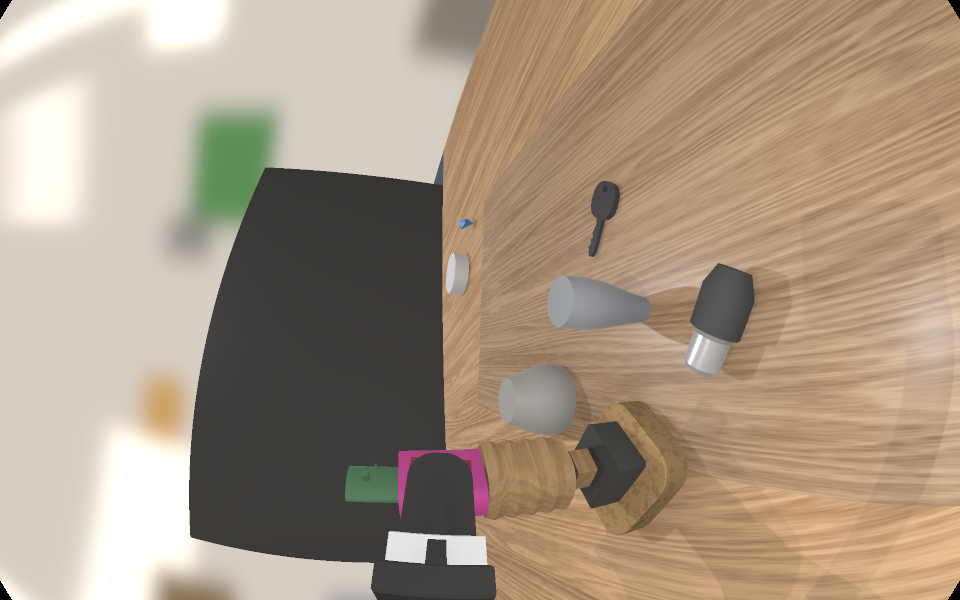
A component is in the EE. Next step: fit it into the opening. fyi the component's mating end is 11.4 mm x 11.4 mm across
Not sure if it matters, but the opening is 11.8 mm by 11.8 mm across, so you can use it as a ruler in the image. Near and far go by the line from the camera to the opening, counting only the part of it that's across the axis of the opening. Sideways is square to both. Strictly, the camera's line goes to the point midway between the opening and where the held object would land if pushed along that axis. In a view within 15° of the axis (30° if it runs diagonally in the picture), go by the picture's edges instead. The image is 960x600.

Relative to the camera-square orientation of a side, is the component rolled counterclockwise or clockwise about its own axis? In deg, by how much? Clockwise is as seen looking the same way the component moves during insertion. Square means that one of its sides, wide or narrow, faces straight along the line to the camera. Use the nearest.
counterclockwise, 34.1 deg
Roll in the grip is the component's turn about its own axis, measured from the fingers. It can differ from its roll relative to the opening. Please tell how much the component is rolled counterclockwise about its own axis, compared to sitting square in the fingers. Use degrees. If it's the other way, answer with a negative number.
0.0
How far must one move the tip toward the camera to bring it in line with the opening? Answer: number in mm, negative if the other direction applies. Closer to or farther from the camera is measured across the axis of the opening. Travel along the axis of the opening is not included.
0.0
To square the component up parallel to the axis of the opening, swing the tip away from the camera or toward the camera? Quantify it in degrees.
away, 8.4 deg
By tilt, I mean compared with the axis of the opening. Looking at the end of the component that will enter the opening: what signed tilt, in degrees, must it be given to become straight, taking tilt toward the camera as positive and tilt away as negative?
-8.4°
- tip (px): (588, 467)
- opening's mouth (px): (591, 467)
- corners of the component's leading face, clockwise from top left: (587, 448), (598, 469), (589, 486), (580, 465)
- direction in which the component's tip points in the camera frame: [0.98, 0.01, 0.17]
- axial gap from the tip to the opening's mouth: 1.2 mm
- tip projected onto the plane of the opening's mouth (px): (591, 467)
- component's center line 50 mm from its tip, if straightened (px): (461, 481)
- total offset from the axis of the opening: 0.0 mm
